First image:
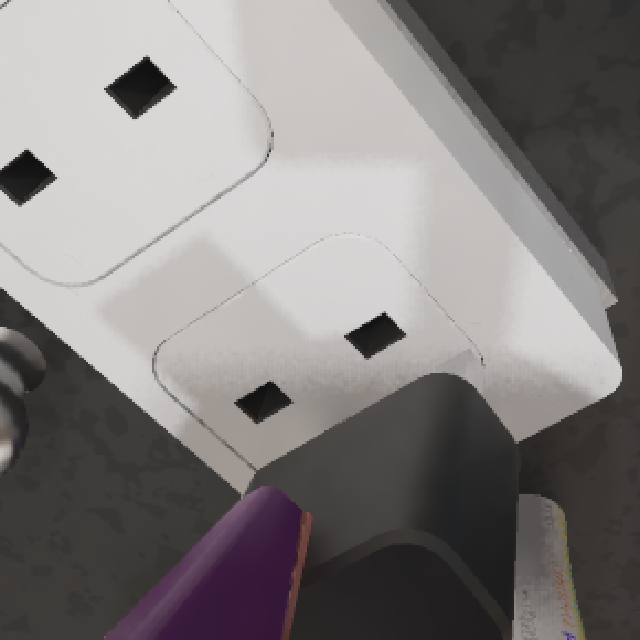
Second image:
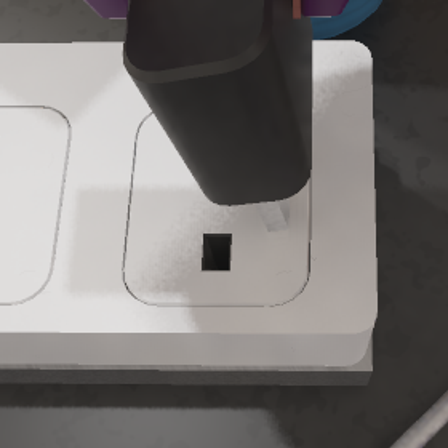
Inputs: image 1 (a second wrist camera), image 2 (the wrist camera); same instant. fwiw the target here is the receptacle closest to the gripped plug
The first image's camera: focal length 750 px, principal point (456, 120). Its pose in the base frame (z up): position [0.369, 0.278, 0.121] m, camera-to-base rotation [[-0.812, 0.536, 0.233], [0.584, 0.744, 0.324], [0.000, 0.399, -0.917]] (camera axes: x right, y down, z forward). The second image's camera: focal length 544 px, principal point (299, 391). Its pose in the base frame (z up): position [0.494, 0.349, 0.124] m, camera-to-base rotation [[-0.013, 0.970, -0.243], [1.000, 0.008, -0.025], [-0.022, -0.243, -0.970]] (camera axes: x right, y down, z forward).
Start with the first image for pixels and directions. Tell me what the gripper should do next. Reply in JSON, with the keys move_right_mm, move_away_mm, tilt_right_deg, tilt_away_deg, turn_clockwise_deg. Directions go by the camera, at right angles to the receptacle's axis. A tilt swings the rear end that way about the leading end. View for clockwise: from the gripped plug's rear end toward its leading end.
{"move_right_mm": -13.3, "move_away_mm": -3.0, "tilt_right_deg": 7, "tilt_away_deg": 7, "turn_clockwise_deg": 0}
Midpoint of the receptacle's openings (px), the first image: (318, 369)
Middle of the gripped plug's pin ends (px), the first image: (402, 399)
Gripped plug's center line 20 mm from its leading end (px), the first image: (374, 495)
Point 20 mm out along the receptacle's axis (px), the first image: (291, 480)
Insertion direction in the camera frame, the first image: [0.00, -0.40, 0.92]
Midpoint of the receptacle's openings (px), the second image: (219, 200)
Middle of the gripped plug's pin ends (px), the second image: (280, 166)
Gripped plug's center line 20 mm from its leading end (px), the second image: (251, 87)
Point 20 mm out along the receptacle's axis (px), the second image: (198, 125)
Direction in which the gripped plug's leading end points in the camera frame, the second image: [0.20, 0.24, 0.95]
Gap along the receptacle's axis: 0 mm
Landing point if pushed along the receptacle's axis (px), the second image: (280, 168)
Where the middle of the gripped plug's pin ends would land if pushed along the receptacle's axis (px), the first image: (402, 397)
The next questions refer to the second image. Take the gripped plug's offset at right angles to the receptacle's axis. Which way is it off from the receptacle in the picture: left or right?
Right
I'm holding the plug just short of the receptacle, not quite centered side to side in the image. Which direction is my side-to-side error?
Rightward.
